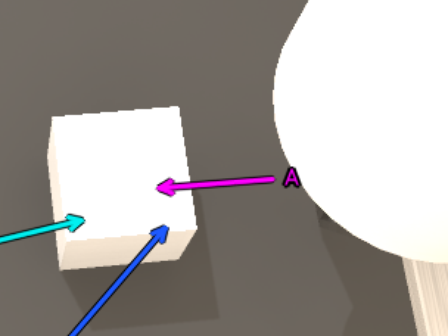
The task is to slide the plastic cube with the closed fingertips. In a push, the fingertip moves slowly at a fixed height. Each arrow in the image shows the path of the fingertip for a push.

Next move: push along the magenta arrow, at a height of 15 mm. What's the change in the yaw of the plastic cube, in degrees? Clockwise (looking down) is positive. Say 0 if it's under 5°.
0

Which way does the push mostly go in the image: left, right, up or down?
left

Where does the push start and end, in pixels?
From [272, 179] to [159, 188]
